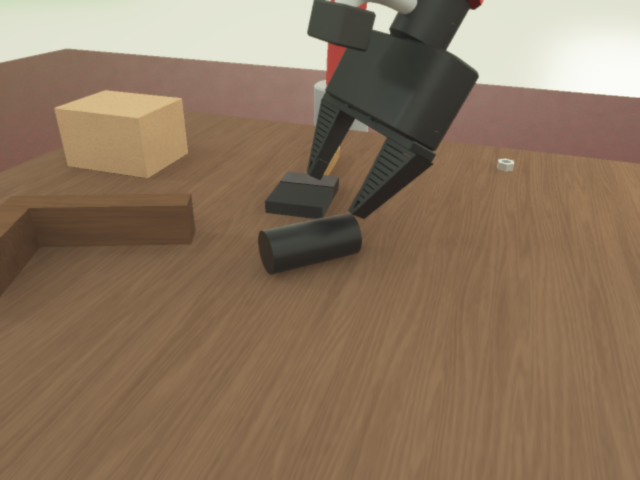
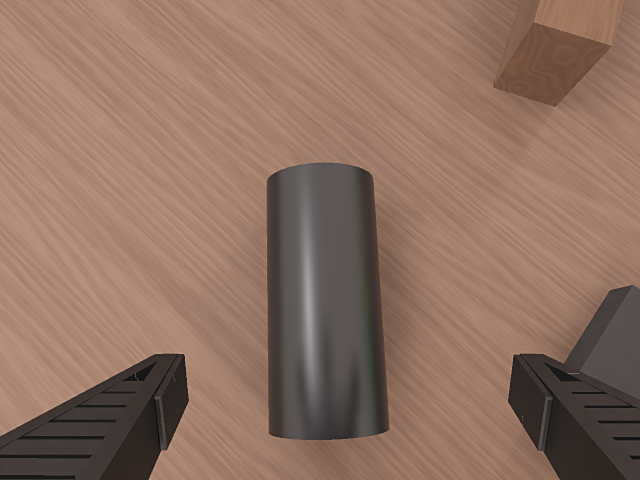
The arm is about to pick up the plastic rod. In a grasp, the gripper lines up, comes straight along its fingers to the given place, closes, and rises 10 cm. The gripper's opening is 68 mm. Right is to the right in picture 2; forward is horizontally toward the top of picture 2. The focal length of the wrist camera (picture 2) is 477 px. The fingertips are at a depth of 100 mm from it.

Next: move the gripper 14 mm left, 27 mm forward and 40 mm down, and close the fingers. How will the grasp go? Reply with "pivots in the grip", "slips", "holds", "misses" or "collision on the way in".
holds
